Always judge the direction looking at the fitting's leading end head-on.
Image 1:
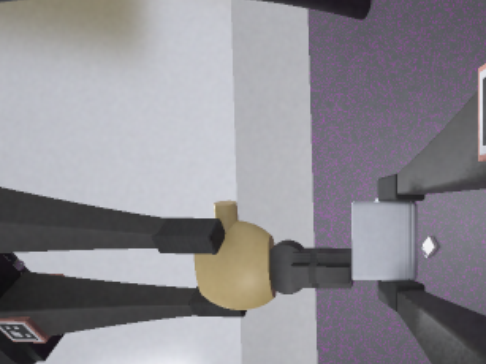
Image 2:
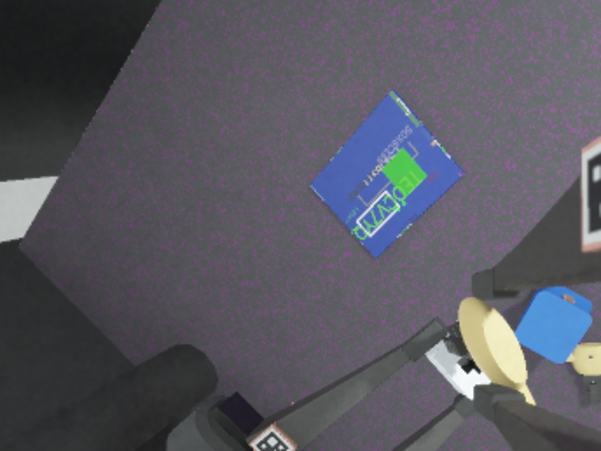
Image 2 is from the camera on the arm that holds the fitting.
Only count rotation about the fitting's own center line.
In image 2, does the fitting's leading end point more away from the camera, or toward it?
Away
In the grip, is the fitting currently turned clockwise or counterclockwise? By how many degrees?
27° clockwise
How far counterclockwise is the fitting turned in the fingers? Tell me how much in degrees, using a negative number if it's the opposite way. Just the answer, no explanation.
-27
